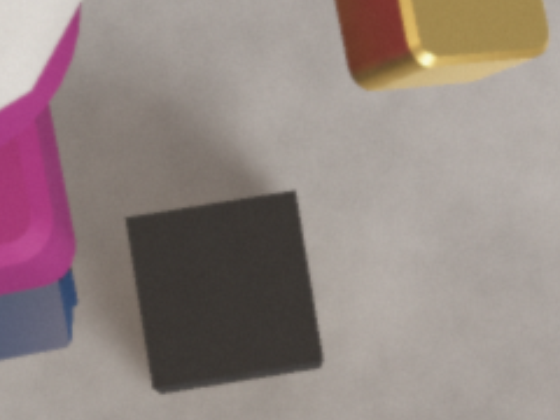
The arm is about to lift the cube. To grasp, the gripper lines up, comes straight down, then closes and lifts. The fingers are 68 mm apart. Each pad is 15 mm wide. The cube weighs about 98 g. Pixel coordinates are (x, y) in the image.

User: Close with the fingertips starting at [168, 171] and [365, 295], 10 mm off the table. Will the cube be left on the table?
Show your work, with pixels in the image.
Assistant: Way in: clear.
The fingers overlap it by 37 mm from their tips.
They meet a corner or a slope.
That's too steep for friction to hold.
Answer: Yes
